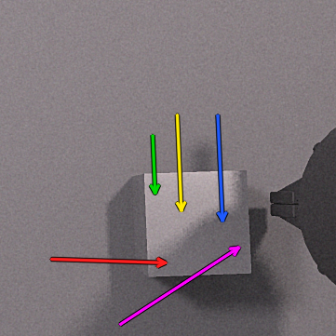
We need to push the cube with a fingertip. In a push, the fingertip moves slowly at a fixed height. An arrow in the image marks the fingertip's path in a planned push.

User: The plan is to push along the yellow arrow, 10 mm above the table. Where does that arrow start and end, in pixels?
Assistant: From [177, 115] to [181, 210]

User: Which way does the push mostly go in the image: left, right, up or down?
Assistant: down

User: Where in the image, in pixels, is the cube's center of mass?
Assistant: [187, 221]

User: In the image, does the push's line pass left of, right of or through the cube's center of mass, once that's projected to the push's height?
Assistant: Through it

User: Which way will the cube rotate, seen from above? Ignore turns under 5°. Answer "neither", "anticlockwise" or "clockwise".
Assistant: neither
